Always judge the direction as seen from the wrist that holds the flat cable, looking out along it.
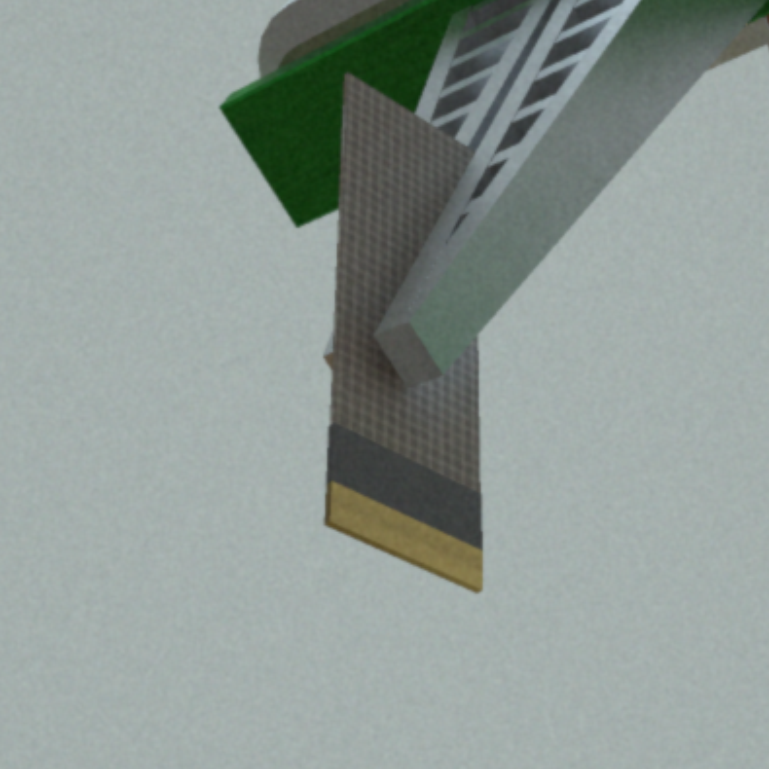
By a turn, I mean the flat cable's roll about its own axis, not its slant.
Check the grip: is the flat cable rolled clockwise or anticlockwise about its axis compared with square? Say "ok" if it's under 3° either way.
clockwise
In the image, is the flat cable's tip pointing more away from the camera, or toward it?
toward
